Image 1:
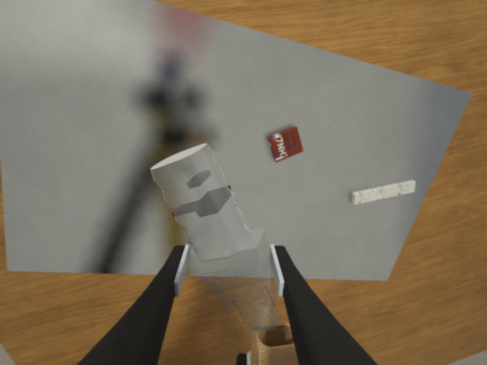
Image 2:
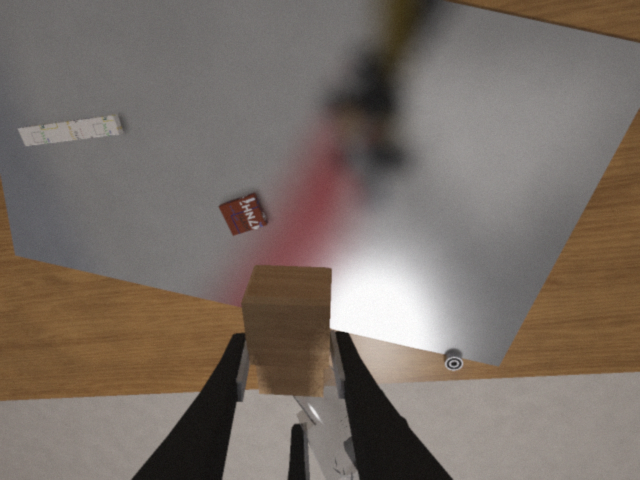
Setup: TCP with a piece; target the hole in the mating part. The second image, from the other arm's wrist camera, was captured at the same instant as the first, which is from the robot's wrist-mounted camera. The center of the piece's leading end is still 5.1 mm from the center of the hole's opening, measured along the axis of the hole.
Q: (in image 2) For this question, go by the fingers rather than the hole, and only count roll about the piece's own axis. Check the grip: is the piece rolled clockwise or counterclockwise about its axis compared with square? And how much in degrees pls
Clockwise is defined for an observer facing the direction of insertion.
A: clockwise, 21.8°
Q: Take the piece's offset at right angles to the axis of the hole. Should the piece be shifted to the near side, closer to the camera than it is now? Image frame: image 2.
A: Yes
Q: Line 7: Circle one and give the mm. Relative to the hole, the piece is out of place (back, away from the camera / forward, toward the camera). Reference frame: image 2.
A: Back, away from the camera, 3 mm
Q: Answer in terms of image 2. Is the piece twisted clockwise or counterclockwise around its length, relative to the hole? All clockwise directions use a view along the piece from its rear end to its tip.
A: clockwise
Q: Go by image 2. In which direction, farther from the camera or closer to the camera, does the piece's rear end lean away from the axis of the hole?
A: closer
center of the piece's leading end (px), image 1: x=263, y=321
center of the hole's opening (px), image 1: x=277, y=335
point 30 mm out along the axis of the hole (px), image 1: x=281, y=275
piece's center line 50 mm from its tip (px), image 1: x=216, y=229
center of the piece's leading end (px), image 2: x=311, y=380
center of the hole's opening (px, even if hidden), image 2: x=293, y=378
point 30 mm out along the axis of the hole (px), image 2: x=296, y=431
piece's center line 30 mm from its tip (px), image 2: x=344, y=427
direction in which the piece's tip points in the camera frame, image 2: [-0.41, -0.79, -0.47]
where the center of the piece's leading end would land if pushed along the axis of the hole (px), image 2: x=311, y=370
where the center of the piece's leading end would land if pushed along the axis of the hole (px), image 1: x=263, y=330
